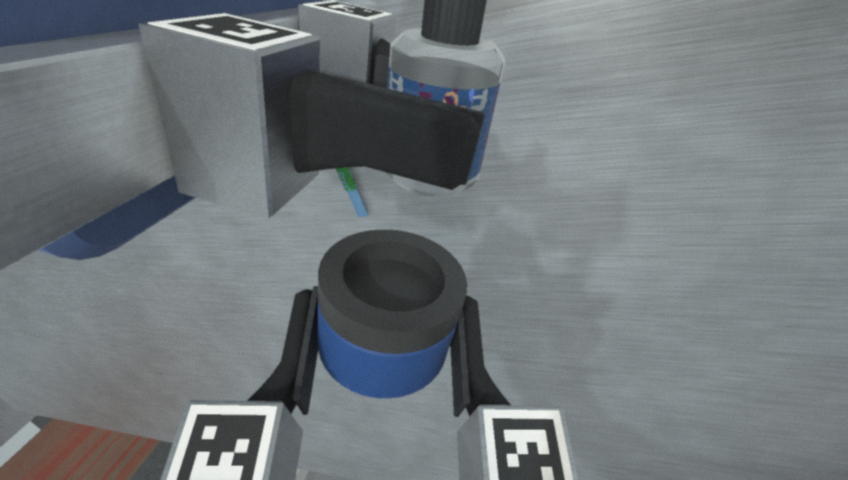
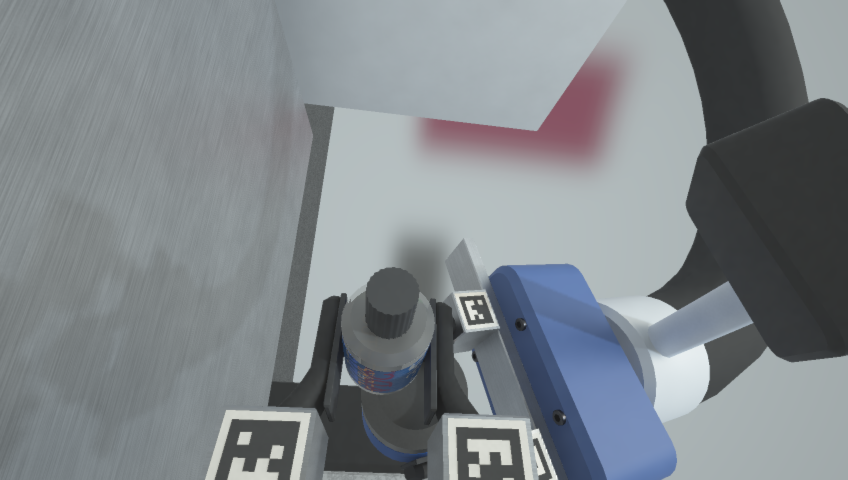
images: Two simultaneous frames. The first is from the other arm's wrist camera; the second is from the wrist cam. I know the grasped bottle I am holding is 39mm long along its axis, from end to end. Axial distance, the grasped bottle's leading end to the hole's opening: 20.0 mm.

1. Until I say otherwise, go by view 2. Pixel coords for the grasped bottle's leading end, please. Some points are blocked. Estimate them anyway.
[383, 357]
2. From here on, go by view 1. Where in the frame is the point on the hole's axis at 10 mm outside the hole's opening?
[400, 237]
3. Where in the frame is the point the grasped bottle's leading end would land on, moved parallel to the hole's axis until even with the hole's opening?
[415, 249]
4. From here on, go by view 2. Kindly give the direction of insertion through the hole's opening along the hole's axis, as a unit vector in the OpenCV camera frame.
[-0.11, 0.61, 0.79]
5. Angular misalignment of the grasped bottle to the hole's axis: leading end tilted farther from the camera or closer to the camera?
Farther
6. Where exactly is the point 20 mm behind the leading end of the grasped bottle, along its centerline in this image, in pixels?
[387, 328]
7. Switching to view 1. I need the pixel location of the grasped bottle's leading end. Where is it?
[430, 176]
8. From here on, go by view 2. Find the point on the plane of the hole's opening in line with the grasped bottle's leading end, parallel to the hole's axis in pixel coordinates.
[381, 381]
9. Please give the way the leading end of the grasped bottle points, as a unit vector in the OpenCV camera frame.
[-0.13, 0.57, 0.81]
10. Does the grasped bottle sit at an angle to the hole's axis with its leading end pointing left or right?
Left
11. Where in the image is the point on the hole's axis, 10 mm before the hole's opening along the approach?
[418, 379]
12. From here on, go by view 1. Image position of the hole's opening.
[394, 273]
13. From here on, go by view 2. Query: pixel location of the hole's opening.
[415, 389]
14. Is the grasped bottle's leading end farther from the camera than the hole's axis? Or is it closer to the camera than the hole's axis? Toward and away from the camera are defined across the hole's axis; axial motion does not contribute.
Farther
